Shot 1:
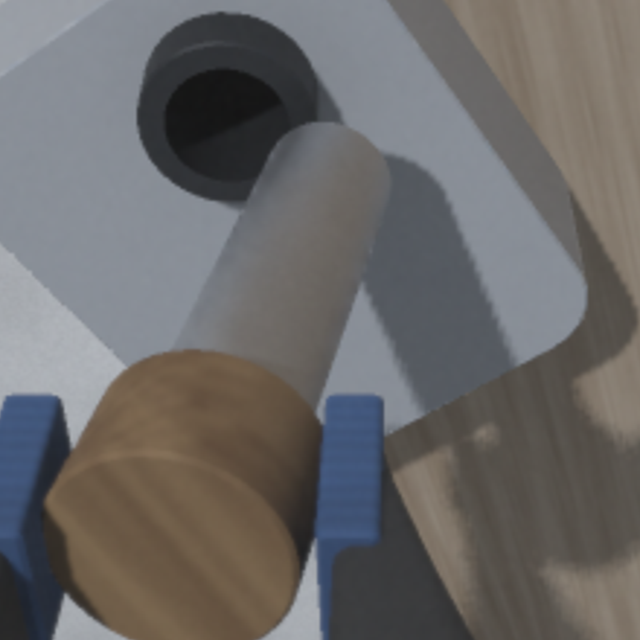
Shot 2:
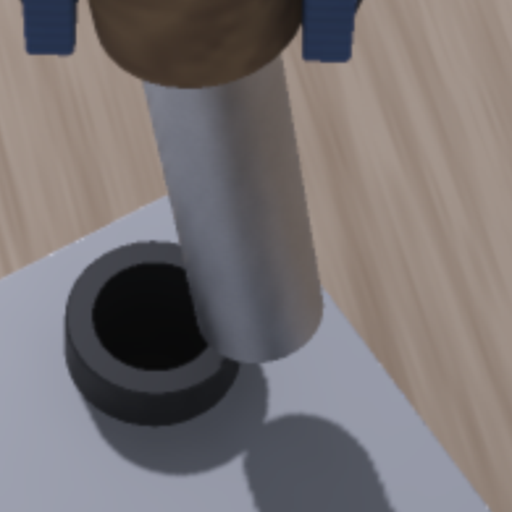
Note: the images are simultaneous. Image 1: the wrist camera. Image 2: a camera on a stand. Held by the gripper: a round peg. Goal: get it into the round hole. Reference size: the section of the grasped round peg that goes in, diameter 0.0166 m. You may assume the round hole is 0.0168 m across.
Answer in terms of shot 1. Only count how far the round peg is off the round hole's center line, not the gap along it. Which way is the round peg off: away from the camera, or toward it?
away
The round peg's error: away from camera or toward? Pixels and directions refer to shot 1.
Away from the camera.
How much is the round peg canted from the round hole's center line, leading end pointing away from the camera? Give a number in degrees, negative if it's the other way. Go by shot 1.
+4
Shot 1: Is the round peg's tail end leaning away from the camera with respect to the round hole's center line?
no
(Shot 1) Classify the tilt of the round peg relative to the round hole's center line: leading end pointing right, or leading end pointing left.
right
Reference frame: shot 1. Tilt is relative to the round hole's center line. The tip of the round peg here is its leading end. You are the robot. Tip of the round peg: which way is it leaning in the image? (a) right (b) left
a
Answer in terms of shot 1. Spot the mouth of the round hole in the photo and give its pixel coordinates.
(227, 126)
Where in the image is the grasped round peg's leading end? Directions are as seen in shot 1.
(330, 178)
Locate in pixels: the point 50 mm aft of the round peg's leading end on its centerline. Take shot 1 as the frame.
(240, 390)
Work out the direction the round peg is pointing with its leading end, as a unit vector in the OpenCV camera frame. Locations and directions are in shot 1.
[0.14, -0.61, 0.78]
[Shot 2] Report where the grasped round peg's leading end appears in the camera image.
(261, 314)
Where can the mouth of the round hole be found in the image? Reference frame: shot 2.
(155, 316)
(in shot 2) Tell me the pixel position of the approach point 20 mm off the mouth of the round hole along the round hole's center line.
(159, 237)
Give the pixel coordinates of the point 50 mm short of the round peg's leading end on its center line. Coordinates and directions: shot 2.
(212, 69)
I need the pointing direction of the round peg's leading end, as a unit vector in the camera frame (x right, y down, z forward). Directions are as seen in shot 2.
[0.10, 0.63, 0.77]
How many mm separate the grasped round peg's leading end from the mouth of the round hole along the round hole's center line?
8 mm
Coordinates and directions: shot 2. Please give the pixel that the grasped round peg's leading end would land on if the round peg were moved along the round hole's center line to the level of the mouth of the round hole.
(257, 342)
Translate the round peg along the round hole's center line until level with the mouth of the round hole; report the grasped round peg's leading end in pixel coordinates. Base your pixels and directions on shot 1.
(331, 148)
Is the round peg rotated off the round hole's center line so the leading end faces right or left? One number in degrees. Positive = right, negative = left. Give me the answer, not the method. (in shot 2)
+10
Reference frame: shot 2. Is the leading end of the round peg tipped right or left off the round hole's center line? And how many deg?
right, 10°
